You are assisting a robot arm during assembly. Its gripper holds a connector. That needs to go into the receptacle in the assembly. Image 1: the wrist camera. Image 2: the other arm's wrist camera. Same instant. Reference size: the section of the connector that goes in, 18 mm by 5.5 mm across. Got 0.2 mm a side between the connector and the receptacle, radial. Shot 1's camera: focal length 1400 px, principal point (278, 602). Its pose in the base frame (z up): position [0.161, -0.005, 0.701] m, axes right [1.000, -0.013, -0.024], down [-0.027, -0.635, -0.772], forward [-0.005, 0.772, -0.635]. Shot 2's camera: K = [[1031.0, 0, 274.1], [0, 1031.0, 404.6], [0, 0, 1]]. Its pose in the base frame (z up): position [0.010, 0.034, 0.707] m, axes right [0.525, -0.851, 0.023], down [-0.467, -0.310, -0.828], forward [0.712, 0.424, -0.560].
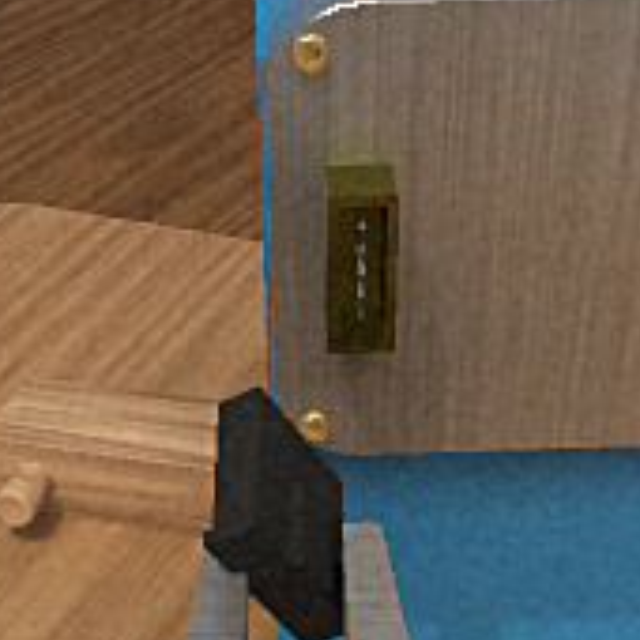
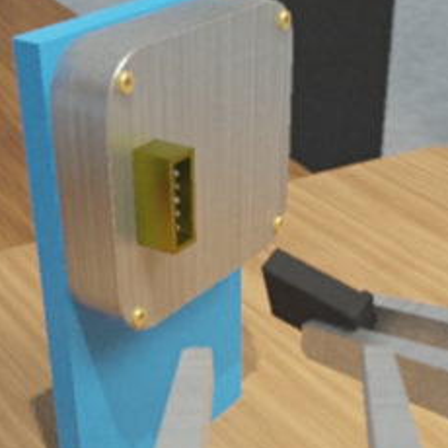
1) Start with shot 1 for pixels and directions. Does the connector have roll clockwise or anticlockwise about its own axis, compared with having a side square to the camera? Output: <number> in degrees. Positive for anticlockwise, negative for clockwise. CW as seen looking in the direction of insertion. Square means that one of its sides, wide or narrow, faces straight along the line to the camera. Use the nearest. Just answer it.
32
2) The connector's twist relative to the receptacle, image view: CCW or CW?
CCW
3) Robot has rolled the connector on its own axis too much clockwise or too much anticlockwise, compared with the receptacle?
anticlockwise
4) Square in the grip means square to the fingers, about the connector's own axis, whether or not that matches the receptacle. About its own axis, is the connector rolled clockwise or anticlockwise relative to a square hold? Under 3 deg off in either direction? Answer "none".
Anticlockwise
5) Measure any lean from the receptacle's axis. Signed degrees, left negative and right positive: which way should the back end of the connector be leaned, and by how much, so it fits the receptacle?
+3°
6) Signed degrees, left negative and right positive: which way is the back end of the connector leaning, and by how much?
-3°
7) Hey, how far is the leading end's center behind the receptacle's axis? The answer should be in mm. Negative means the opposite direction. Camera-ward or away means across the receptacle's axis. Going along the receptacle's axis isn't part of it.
4.8
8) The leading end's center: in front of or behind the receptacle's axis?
Behind
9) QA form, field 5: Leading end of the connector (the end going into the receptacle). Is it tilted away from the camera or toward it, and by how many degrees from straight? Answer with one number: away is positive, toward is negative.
-12°
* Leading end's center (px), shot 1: (282, 444)
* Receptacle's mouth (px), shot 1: (362, 277)
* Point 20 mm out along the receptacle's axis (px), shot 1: (374, 358)
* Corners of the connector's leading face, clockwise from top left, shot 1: (216, 402), (259, 382), (344, 483), (302, 500)
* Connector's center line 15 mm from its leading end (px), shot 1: (281, 547)
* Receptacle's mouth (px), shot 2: (183, 202)
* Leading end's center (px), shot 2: (273, 281)
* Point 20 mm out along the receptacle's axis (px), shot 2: (265, 225)
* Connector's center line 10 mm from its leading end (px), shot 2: (316, 305)
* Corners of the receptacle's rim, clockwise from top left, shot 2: (173, 163), (190, 155), (192, 238), (176, 248)
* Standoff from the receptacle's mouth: 28.4 mm
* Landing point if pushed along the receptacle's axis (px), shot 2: (153, 245)
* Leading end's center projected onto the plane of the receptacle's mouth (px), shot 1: (277, 321)
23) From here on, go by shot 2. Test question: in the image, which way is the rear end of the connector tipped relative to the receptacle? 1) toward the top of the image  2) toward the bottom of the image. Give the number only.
2
